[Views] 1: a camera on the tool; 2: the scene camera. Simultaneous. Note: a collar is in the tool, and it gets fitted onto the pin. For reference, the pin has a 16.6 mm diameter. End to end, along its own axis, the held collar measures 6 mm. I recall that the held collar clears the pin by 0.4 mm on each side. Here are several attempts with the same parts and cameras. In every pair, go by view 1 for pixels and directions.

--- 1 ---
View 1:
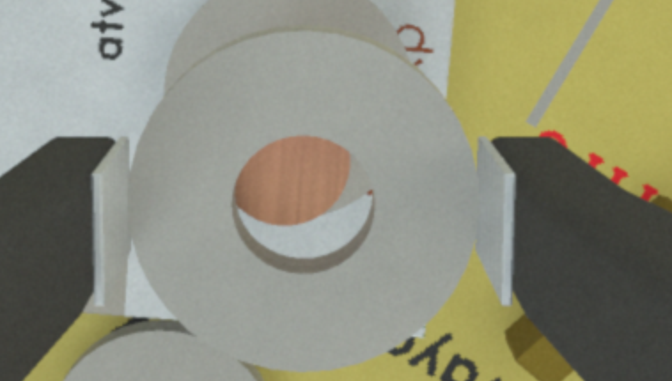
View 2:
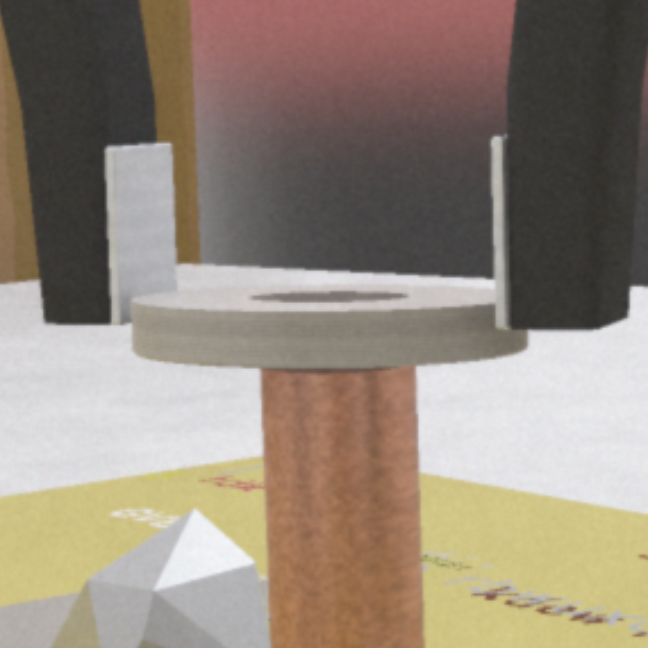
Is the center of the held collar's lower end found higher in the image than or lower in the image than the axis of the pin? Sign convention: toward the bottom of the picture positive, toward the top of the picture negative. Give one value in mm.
+3.6

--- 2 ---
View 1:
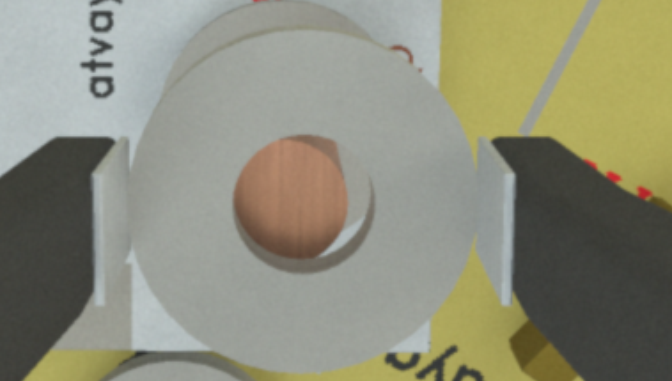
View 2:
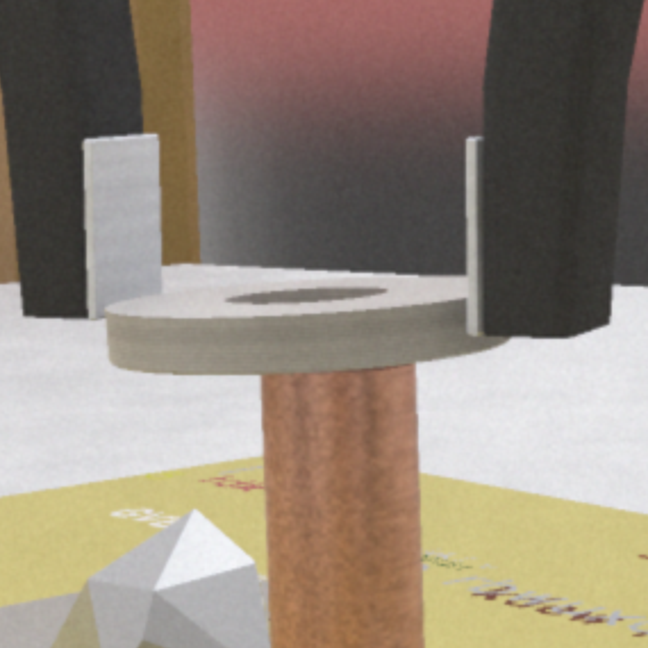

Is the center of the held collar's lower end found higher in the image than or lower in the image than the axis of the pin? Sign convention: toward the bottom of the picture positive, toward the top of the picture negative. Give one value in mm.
-1.8
